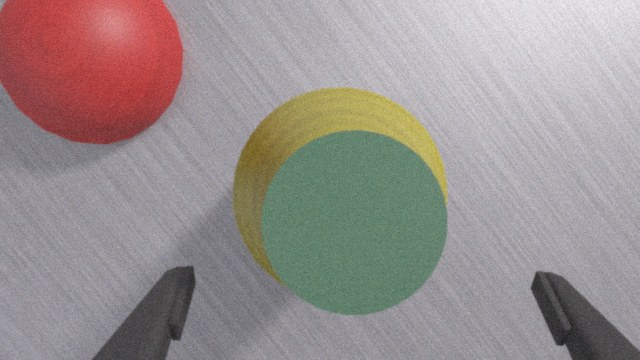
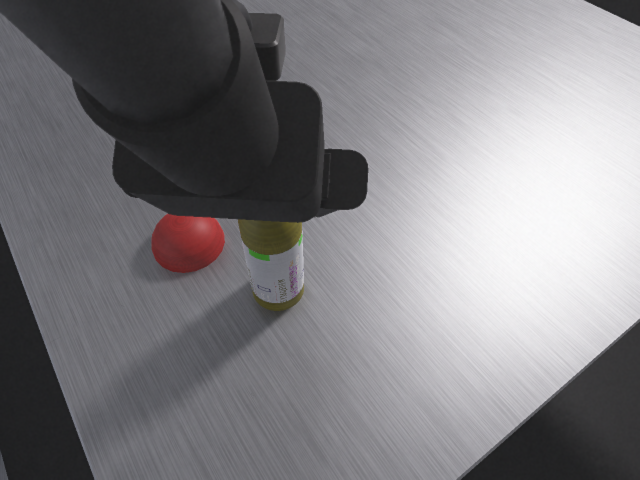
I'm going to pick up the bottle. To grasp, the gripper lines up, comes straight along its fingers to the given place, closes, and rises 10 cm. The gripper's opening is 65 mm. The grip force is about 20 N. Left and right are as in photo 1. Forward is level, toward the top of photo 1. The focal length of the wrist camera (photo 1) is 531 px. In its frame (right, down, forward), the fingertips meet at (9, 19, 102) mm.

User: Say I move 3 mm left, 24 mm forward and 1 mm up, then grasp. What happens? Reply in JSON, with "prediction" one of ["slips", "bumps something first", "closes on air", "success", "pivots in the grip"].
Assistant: {"prediction": "success"}

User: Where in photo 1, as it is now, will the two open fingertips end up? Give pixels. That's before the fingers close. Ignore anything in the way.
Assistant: (173, 145) and (518, 152)

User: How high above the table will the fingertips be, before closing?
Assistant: 130 mm

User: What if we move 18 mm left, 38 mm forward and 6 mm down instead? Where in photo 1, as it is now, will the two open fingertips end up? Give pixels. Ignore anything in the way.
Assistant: (109, 76) and (436, 82)

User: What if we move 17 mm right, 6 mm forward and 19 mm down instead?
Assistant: (289, 228) and (575, 233)

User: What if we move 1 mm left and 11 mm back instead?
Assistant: (190, 331) and (525, 336)

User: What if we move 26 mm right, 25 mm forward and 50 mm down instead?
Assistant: (325, 143) and (553, 147)

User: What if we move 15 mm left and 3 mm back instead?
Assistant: (119, 288) and (457, 293)

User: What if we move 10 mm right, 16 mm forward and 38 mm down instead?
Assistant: (266, 177) and (514, 182)

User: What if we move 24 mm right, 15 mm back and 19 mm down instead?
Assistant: (318, 318) and (598, 322)
